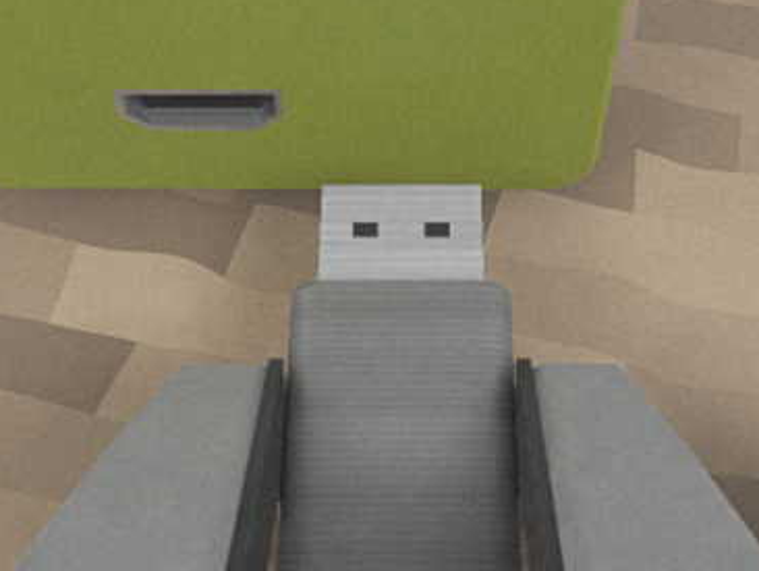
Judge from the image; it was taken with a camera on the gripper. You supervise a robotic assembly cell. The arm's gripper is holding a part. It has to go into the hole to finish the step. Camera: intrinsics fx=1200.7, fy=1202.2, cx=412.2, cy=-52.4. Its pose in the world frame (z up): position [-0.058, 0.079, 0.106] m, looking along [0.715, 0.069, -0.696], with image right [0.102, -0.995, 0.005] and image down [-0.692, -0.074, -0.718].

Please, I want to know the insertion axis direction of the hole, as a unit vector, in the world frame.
[0.99, 0.10, 0.00]
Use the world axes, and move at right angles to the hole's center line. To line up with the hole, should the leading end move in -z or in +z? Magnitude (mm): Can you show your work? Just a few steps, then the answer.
Move right ≈ -19.1 mm, along [0.10, -0.99, -0.11]
Move away from the camera ≈ 0.3 mm, along [-0.01, 0.11, -0.99]
z: -19.1 × -0.11 + 0.3 × -0.99 = 1.8 mm
Answer: +z, 1.8 mm
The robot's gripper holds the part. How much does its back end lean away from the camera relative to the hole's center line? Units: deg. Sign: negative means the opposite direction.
13
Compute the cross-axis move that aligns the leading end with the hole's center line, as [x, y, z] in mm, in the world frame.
[-1.9, 18.9, 1.8]
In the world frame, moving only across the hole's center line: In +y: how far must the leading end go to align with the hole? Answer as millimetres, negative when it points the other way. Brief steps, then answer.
Move right ≈ -19.1 mm, along [0.10, -0.99, -0.11]
Move away from the camera ≈ 0.3 mm, along [-0.01, 0.11, -0.99]
y: -19.1 × -0.99 + 0.3 × 0.11 = 18.9 mm
Answer: 18.9
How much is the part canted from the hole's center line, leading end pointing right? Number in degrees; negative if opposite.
-1
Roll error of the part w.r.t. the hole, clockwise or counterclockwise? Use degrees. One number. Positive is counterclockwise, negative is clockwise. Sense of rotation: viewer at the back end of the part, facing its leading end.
1
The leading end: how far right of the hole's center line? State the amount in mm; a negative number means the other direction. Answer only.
19.1
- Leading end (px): (401, 193)
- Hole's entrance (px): (200, 110)
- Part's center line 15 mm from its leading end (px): (400, 363)
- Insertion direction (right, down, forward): [0.00, -0.70, 0.72]
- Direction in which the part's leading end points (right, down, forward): [0.00, -0.84, 0.54]
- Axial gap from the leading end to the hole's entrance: 7.9 mm
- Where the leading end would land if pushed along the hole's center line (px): (402, 122)
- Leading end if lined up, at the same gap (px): (188, 180)
